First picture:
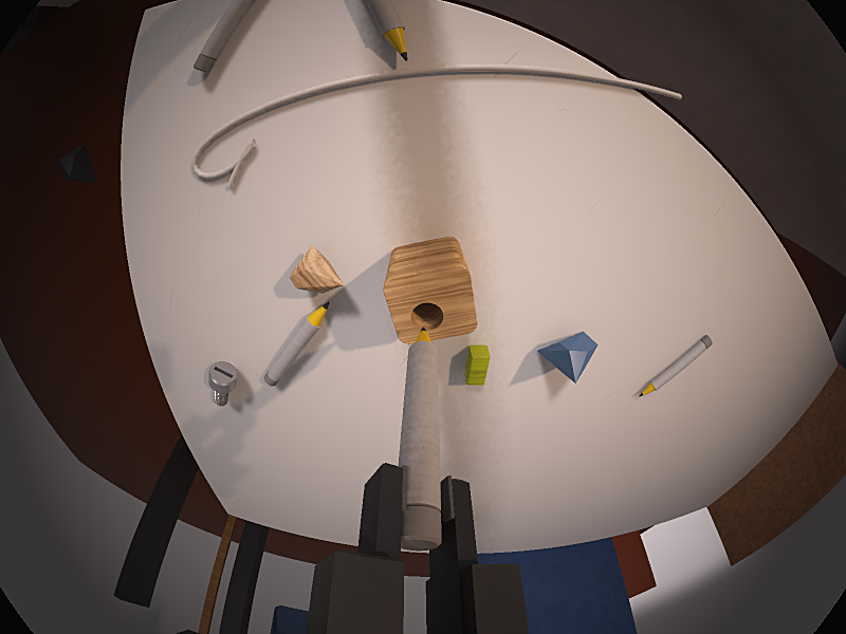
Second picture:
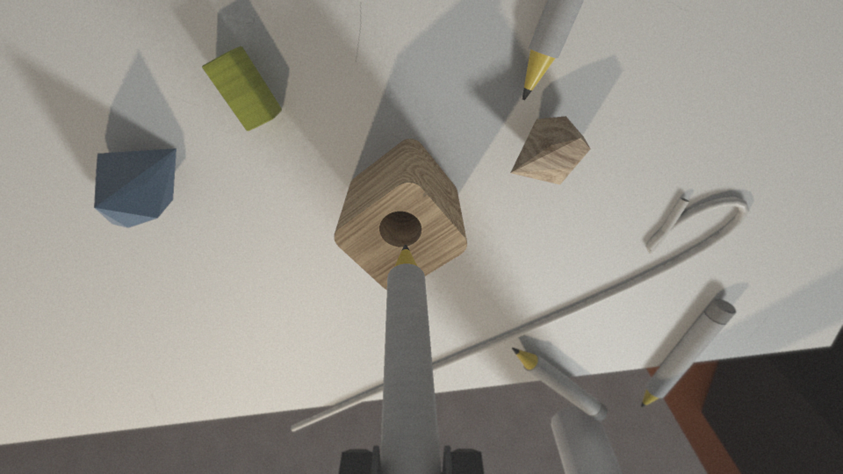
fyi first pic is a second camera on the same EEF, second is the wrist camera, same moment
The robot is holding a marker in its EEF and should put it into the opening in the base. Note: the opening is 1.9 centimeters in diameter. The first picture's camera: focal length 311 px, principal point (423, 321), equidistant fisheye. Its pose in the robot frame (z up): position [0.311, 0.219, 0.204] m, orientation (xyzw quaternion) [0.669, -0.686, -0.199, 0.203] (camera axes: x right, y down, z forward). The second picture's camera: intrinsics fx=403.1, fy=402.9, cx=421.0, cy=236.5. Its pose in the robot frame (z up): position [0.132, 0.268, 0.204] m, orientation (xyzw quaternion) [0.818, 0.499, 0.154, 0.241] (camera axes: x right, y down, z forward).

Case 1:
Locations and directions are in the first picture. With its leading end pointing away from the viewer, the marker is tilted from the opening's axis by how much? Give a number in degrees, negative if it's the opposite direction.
1

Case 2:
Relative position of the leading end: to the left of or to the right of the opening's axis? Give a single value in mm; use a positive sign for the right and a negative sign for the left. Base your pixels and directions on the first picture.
-2

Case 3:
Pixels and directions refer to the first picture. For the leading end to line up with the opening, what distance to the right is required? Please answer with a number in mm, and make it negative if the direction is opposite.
2

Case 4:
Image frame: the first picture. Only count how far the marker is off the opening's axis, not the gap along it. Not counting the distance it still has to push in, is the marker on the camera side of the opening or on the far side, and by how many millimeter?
On the camera side, 1 mm.

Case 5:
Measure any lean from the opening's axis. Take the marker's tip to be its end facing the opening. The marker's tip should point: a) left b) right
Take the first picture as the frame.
a

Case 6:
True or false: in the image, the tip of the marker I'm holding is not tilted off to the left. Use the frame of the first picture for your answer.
True

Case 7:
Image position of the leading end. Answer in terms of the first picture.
(423, 328)

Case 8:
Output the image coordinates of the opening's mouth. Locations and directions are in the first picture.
(427, 316)

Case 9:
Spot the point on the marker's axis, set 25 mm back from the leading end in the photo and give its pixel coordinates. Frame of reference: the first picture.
(422, 357)

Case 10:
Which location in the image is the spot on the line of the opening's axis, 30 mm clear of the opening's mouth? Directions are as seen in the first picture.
(428, 349)

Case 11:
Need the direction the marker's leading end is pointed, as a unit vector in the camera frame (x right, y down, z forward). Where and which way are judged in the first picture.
[0.02, -0.53, 0.85]

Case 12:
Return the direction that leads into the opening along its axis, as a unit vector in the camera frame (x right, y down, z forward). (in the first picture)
[-0.01, -0.55, 0.84]

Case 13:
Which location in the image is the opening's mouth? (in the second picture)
(400, 229)

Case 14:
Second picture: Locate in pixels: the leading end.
(405, 246)

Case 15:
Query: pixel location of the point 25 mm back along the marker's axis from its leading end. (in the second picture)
(406, 284)

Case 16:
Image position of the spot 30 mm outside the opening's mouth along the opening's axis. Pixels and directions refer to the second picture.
(398, 271)

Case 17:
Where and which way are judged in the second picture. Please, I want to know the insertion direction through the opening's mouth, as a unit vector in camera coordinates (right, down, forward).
[-0.01, -0.55, 0.84]

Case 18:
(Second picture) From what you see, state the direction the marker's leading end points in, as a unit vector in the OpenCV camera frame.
[-0.05, -0.55, 0.83]

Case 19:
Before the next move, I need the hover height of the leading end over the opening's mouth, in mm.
13 mm

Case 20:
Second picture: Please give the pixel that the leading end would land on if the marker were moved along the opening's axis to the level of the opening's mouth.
(406, 229)

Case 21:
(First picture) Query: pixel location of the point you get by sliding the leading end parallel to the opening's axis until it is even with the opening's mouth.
(423, 315)
